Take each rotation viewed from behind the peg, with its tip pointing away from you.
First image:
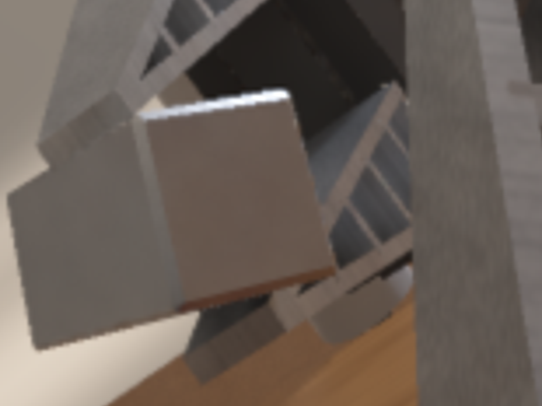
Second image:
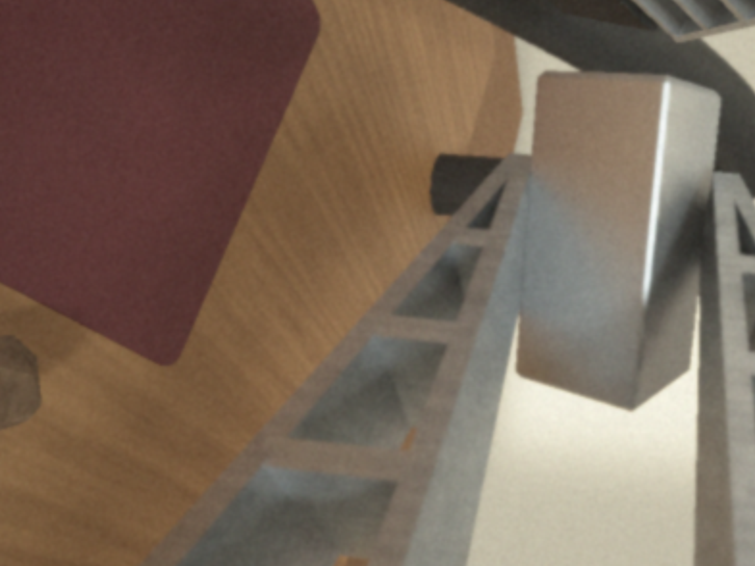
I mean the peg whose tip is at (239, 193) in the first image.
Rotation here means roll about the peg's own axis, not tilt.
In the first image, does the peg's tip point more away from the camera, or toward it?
toward
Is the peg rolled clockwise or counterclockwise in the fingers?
counterclockwise
